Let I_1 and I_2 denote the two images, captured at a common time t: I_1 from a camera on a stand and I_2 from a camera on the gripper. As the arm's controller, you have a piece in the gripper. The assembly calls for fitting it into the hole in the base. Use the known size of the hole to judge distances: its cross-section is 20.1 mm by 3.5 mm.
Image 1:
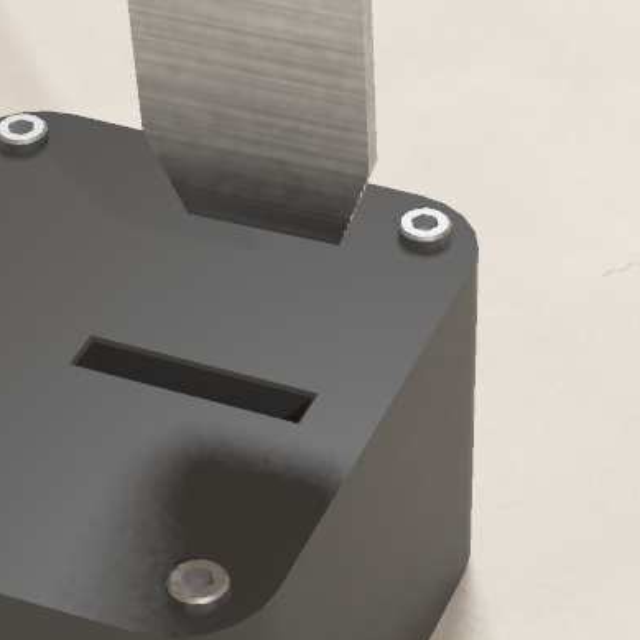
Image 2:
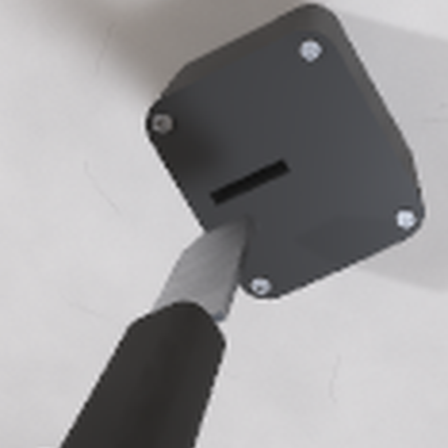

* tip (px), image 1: x=265, y=225
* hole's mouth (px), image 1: x=193, y=378
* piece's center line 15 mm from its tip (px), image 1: x=253, y=69
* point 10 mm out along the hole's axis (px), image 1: x=186, y=283
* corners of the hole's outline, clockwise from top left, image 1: x=92, y=338, x=313, y=394, x=297, y=420, x=73, y=362
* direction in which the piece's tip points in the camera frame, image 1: [0.00, 0.70, 0.71]
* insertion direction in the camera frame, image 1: [-0.02, 0.73, 0.68]
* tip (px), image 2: x=224, y=226
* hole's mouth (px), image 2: x=249, y=182
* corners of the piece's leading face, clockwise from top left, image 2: x=200, y=236, x=247, y=212, x=250, y=216, x=202, y=239
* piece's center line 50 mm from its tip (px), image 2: x=183, y=322
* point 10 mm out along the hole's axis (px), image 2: x=244, y=197
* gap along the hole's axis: 15.5 mm
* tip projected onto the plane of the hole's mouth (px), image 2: x=233, y=201
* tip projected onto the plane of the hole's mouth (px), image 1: x=271, y=376
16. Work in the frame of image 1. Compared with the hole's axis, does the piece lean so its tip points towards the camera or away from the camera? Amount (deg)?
away, 2°
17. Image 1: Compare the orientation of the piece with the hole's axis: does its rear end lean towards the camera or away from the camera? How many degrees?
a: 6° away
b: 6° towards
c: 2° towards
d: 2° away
c
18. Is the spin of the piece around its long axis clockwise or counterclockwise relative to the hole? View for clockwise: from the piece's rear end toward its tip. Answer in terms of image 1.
counterclockwise
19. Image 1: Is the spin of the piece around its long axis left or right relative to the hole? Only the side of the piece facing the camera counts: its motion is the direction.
right
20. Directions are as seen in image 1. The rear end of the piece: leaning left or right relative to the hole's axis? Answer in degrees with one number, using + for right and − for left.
-1
